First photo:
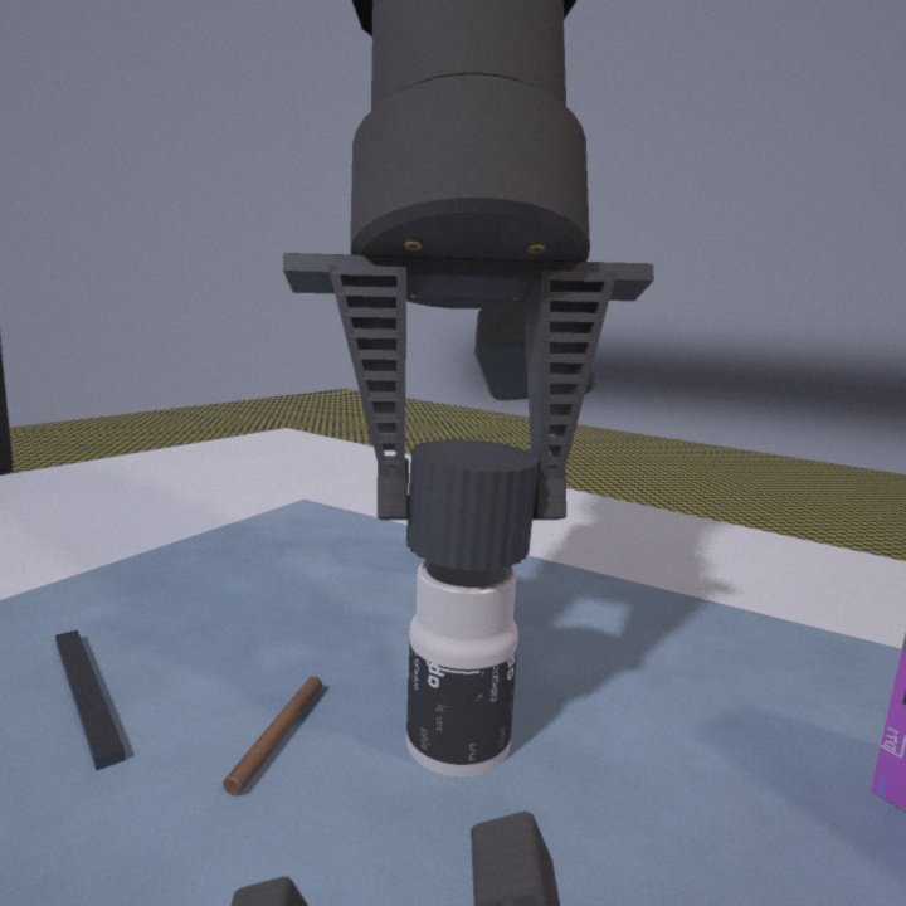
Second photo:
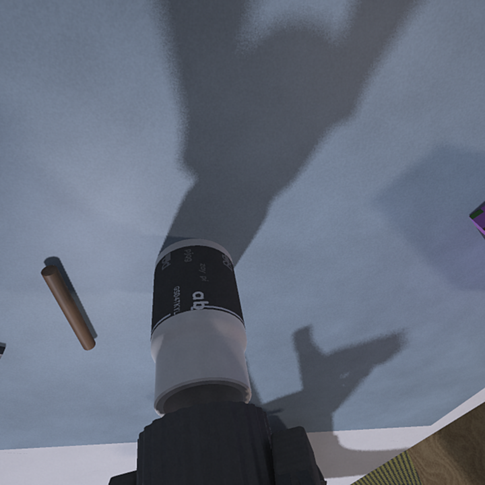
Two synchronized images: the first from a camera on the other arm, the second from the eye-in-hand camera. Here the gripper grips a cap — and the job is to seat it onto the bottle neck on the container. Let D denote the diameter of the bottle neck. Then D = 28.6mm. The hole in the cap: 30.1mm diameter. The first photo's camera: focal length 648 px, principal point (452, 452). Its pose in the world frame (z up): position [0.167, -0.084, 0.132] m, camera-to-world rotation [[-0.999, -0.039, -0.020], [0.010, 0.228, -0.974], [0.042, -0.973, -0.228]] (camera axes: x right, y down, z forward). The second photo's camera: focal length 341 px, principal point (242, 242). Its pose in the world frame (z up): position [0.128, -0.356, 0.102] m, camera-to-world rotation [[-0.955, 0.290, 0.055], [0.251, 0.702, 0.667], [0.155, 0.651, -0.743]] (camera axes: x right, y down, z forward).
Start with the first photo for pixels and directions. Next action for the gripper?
Shift the cap 0.5 mm toward the viewer. Then push it straight on.
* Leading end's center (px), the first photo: (467, 544)
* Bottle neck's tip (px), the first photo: (466, 570)
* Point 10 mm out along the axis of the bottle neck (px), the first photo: (468, 537)
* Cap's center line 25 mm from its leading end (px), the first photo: (474, 460)
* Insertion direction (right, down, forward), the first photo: [-0.04, 0.97, 0.23]
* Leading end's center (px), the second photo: (204, 431)
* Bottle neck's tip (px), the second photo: (204, 403)
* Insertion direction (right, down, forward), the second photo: [-0.16, -0.65, 0.74]
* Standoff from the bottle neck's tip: 7.7 mm
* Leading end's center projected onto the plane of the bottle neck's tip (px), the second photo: (202, 403)
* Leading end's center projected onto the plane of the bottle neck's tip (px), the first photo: (466, 569)
